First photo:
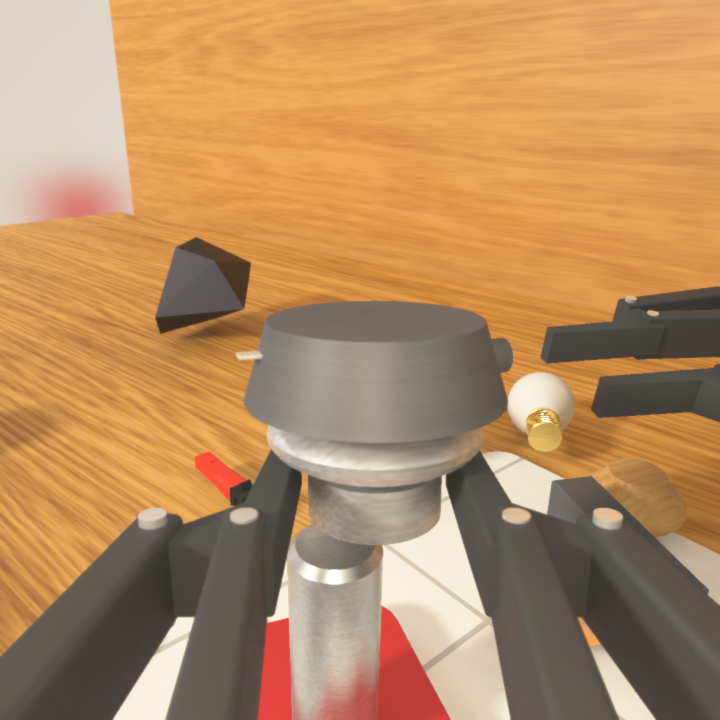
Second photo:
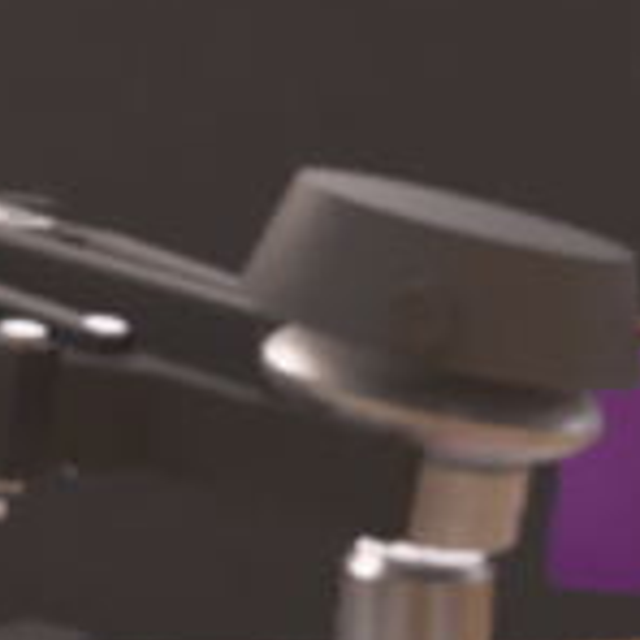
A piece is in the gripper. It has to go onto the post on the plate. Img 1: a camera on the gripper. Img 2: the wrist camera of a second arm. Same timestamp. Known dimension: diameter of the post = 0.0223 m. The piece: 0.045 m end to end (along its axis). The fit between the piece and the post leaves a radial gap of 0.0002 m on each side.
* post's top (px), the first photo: [335, 543]
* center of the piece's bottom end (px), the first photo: [374, 510]
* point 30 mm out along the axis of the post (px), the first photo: [335, 426]
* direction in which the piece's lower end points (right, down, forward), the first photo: [0.00, 0.97, 0.25]
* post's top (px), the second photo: [421, 551]
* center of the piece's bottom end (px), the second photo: [411, 519]
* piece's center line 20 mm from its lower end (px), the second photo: [437, 387]
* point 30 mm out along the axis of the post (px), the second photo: [435, 356]
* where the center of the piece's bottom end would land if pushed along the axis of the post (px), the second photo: [407, 565]
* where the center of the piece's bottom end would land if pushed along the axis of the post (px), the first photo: [373, 536]

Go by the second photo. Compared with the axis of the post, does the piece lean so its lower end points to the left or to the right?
left

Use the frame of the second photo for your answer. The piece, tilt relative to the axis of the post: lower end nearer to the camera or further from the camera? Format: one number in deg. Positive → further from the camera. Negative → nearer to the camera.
3

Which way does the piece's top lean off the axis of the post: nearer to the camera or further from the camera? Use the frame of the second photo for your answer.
nearer

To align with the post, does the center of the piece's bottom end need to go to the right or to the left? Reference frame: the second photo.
right

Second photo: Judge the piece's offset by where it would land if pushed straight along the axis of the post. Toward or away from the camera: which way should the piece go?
Away from the camera

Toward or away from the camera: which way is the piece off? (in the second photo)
Toward the camera
